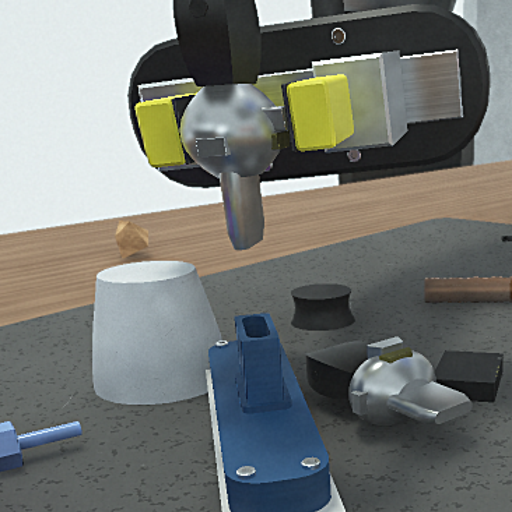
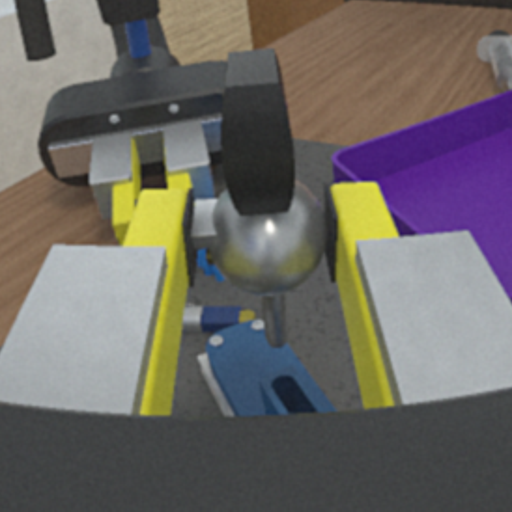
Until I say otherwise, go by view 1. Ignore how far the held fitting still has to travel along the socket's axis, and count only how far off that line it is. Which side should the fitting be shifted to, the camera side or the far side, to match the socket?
The far side, 7.0 mm.
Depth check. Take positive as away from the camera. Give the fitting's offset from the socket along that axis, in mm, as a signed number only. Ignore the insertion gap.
-7.0
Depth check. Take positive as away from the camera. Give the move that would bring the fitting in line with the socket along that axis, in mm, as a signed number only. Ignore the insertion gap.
+7.0
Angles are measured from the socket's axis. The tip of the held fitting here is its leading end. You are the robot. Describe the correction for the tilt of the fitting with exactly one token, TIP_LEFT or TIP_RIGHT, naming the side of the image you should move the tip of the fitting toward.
TIP_LEFT
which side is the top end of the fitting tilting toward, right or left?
left
